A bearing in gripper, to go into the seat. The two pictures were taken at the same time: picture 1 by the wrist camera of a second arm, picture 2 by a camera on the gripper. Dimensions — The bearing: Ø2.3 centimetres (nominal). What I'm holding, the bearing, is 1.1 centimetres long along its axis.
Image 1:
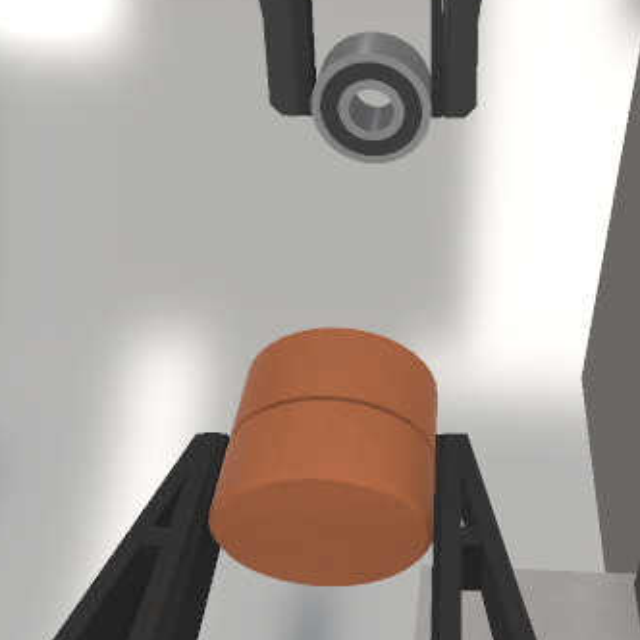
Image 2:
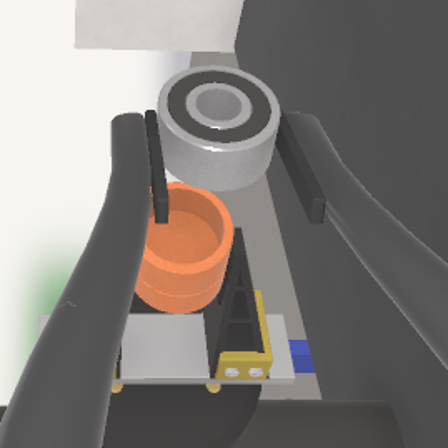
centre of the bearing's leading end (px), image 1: x=371, y=111
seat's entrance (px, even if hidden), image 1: x=343, y=391
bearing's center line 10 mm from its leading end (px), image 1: x=375, y=89
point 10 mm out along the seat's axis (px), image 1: x=350, y=342
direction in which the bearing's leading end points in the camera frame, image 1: [0.02, 0.61, -0.79]
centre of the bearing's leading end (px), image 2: x=212, y=145
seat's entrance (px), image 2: x=181, y=224
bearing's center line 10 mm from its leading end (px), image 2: x=217, y=109
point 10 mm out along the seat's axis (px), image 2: x=184, y=204
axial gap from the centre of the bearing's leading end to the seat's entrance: 55.8 mm
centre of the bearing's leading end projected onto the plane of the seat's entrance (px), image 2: x=188, y=280
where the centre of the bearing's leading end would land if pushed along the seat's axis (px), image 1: x=336, y=315
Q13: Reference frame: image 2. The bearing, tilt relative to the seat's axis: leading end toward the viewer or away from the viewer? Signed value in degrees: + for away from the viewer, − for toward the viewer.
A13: -4
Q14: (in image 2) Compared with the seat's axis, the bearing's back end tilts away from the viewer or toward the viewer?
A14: away
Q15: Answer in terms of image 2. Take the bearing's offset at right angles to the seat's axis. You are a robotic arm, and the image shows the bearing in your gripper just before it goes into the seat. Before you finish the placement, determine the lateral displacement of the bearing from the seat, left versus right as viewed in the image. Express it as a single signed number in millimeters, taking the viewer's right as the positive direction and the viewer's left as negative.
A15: +4.2 mm
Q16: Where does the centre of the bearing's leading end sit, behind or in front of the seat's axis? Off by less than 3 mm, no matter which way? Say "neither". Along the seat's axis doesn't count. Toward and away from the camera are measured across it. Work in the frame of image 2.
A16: in front
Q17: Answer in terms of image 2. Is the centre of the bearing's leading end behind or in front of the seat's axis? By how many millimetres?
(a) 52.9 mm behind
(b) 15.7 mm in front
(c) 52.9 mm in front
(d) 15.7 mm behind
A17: b
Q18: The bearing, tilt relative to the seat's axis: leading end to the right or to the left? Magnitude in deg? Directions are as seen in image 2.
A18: right, 1°
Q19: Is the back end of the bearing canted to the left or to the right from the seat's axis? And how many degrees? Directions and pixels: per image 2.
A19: left, 1°
